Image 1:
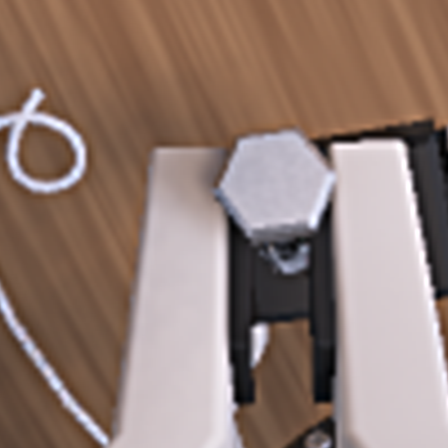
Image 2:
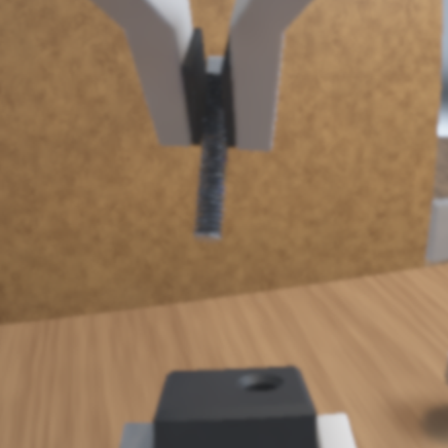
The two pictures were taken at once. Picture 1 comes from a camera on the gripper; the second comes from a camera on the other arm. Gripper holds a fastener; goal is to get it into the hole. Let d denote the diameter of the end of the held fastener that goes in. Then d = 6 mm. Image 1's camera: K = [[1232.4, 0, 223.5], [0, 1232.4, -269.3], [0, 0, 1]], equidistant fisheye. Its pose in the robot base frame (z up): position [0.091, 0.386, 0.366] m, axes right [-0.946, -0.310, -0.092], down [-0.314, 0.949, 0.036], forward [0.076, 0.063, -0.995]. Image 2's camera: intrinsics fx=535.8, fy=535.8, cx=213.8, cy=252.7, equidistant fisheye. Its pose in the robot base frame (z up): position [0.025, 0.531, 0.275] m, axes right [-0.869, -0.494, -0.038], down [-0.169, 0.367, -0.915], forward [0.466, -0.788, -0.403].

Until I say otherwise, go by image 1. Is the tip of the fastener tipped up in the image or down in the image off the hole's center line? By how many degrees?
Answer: 19° down
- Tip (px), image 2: (207, 239)
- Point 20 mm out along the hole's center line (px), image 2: (257, 285)
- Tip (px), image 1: (287, 248)
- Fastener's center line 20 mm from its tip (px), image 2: (215, 144)
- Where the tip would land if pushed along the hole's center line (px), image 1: (309, 212)
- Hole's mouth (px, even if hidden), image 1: (378, 219)
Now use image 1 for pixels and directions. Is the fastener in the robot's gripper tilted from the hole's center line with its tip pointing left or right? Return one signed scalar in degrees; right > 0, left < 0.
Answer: -4
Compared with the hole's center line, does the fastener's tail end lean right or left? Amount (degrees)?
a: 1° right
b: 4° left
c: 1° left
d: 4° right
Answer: d
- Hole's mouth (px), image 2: (260, 382)
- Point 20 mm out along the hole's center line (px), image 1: (373, 244)
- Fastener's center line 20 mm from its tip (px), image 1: (281, 218)
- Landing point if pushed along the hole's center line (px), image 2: (214, 380)
